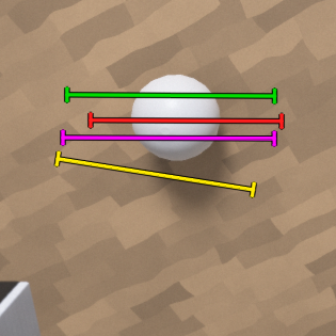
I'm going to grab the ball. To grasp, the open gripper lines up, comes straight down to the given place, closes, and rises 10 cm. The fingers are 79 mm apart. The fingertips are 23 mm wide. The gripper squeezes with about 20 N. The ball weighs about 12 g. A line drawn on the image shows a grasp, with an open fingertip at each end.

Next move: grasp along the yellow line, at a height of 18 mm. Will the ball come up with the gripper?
No
